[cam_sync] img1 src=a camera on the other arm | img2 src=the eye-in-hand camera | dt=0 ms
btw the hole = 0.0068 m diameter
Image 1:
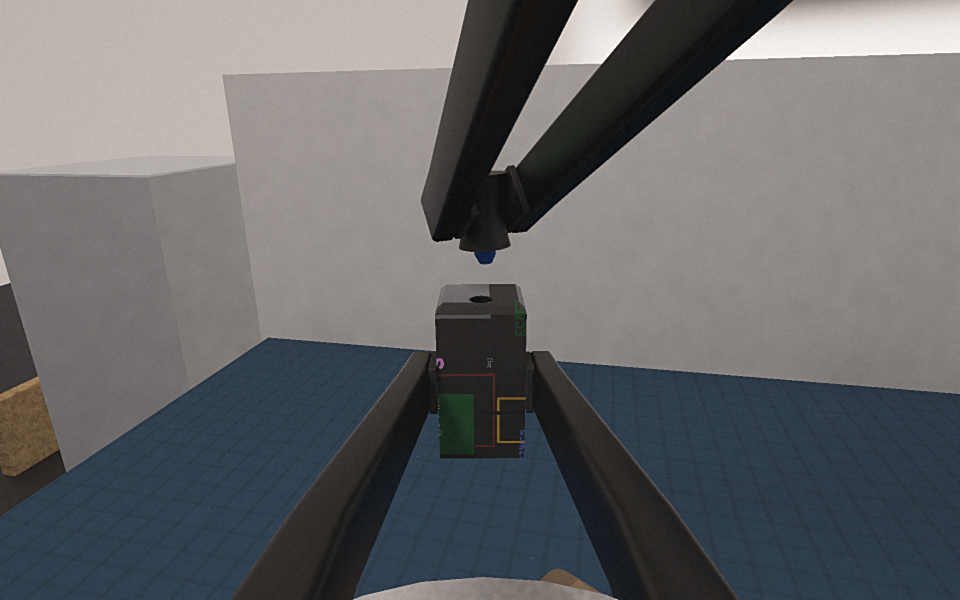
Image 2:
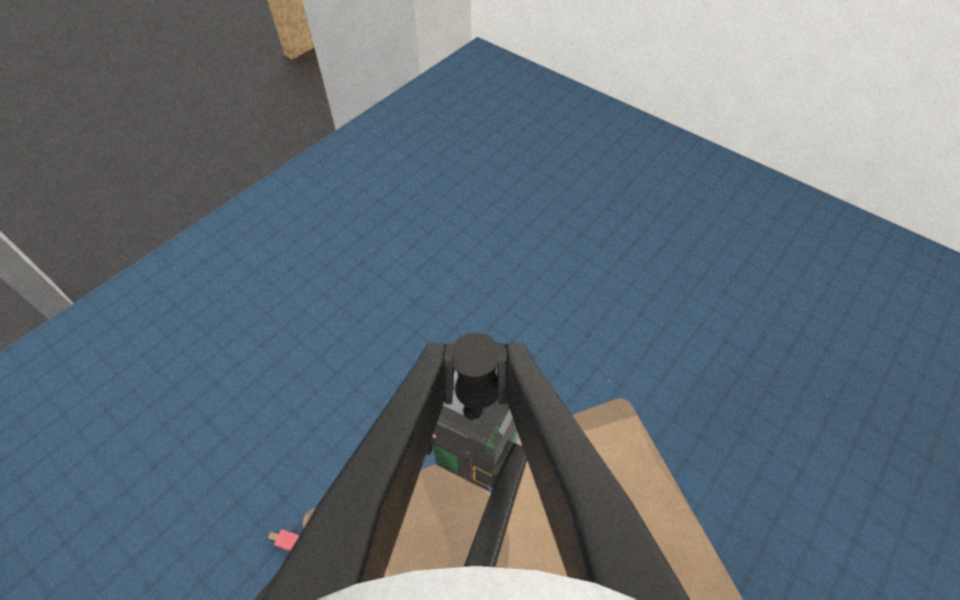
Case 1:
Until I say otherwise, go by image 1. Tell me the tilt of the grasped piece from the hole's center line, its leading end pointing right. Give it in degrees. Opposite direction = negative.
+3
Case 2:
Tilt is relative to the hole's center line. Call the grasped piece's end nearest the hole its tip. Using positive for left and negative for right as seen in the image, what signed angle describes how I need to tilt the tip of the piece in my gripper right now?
3°
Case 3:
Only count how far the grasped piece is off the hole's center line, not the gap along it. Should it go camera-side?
Yes.
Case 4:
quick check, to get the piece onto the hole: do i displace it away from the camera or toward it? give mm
toward the camera, 1.4 mm
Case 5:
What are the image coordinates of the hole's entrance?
(480, 299)
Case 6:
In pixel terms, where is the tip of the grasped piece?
(485, 262)
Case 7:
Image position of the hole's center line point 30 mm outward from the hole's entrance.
(480, 199)
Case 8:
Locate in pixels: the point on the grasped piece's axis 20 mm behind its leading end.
(481, 195)
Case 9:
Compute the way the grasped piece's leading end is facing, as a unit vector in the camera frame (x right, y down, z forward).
[0.06, 0.95, 0.30]
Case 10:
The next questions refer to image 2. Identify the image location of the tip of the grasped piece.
(478, 395)
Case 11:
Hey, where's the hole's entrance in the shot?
(472, 410)
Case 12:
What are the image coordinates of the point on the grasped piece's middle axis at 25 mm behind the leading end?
(475, 356)
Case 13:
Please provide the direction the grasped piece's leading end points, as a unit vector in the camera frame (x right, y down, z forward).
[0.04, 0.61, 0.79]
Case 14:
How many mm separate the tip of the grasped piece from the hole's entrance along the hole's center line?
11.0 mm
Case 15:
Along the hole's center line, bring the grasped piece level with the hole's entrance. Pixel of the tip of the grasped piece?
(478, 409)
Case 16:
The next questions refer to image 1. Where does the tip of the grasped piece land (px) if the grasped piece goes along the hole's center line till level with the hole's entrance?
(485, 297)
